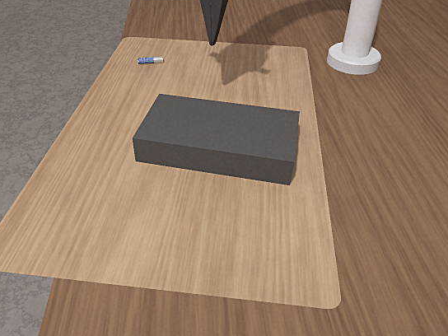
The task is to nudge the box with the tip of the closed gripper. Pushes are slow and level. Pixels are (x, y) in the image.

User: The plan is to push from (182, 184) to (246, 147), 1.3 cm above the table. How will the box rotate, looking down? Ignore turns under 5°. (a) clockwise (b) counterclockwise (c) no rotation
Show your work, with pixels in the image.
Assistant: In the image, it goes mostly right.
The center of mass is at (219, 135).
The push's line passes below the center of mass.
Pushing right, below the center of mass, turns it counterclockwise.
Answer: b
